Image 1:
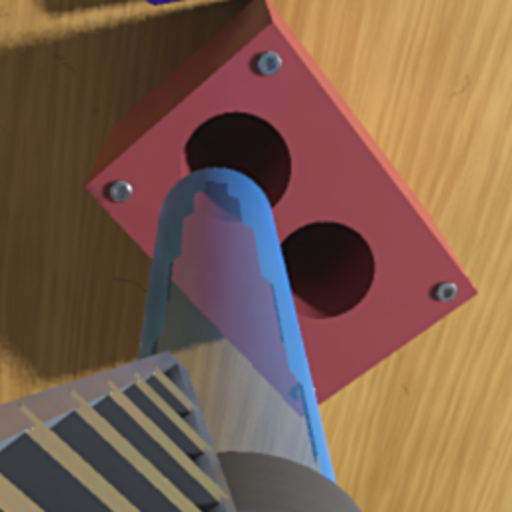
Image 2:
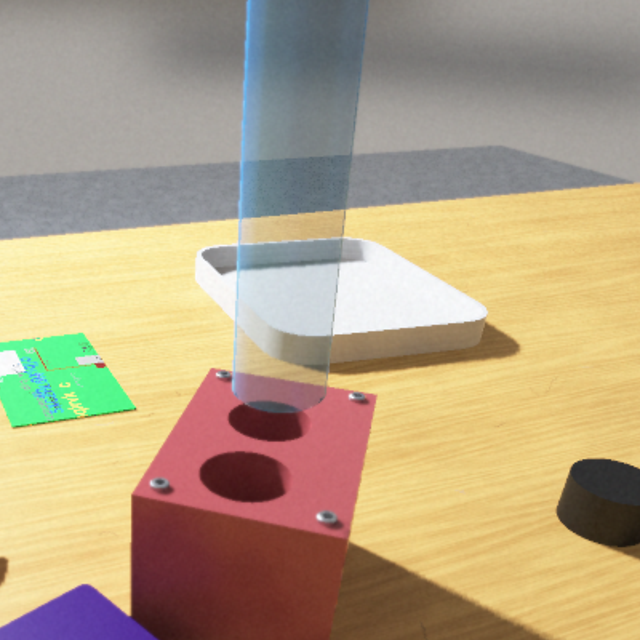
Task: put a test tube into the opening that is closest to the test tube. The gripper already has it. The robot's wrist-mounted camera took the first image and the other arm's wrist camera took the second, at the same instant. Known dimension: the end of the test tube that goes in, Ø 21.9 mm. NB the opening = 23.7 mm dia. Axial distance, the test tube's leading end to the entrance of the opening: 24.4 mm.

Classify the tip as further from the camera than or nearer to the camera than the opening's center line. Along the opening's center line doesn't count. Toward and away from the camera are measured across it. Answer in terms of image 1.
Further
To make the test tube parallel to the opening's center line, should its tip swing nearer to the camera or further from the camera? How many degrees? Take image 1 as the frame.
Nearer, 2°
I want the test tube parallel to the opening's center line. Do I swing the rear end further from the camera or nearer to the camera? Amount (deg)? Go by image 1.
Further, 2°
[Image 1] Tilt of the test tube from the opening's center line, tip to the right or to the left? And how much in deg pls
Left, 1°
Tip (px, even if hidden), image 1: (215,223)
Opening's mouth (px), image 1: (236,168)
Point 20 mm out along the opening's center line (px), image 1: (237,197)
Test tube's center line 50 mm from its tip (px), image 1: (220,328)
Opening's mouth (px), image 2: (245,475)
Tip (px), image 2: (278,392)
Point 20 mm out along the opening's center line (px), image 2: (252,405)
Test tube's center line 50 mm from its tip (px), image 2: (295,171)
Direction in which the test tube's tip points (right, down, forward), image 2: [0.01, 0.85, 0.53]
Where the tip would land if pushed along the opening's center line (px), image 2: (268,479)
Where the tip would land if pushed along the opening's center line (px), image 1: (216,186)
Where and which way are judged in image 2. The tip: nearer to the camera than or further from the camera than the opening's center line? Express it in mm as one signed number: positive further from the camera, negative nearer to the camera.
-0.6
